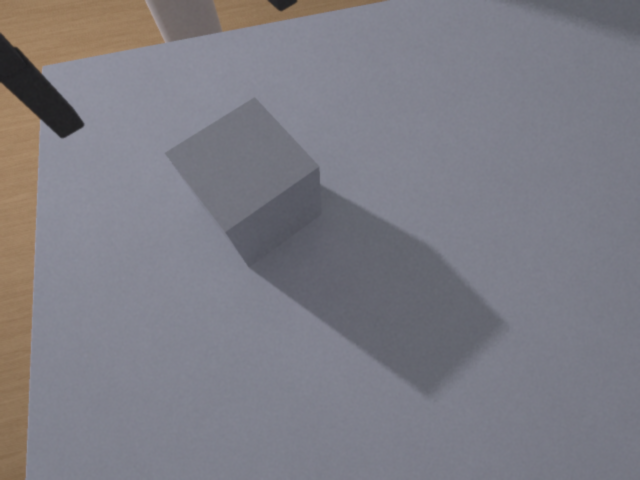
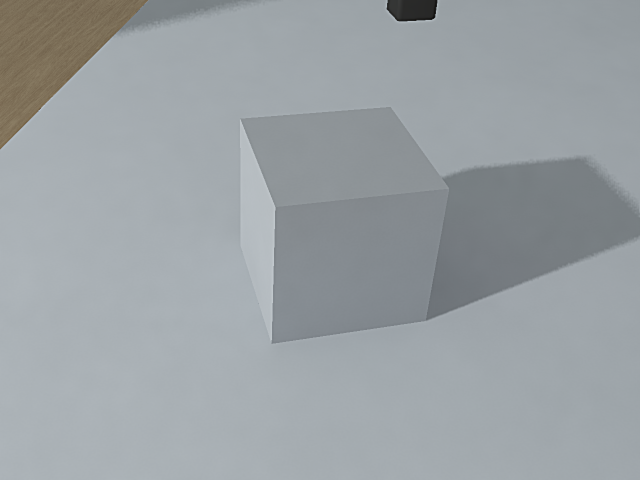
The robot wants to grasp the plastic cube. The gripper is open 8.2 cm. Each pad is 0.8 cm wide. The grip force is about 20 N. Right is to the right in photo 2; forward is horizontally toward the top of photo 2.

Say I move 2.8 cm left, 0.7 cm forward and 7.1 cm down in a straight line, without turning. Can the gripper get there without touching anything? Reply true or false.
true
